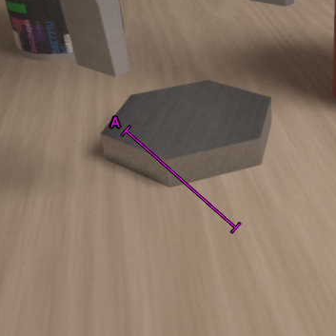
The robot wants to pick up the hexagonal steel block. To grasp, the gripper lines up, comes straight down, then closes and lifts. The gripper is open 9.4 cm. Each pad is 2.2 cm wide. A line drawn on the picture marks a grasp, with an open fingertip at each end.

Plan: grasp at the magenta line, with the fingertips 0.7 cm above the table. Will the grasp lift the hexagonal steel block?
No.
